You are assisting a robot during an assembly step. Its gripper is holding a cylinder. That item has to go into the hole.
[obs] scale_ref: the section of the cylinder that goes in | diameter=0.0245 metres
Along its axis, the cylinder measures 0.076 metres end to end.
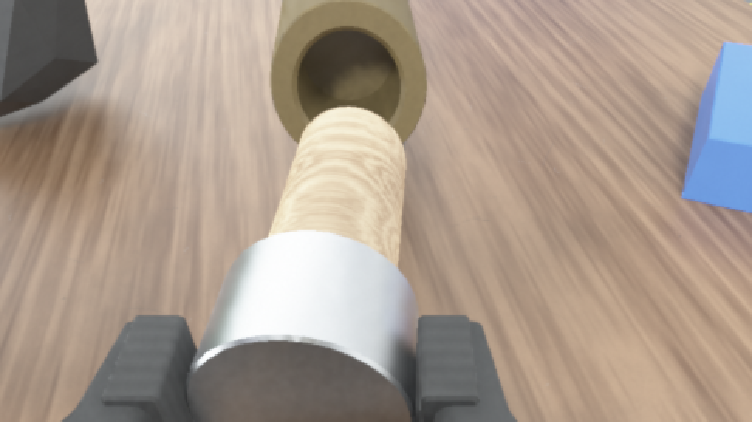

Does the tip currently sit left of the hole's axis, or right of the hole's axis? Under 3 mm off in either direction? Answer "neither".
neither
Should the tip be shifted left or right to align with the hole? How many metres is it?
0.0002 m left
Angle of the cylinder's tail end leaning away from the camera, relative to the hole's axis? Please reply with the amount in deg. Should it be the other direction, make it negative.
0
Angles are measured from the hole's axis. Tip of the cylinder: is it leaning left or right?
Right.
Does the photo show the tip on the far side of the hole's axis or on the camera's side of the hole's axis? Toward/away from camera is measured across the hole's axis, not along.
far side
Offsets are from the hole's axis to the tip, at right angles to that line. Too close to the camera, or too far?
Too far.
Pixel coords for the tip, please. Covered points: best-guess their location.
(353, 158)
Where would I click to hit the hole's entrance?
(349, 91)
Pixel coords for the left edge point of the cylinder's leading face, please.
(308, 156)
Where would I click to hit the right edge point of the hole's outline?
(401, 90)
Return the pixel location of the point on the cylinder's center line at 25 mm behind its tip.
(340, 221)
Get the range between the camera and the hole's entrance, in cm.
16.3 cm
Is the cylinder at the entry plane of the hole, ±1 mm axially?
no
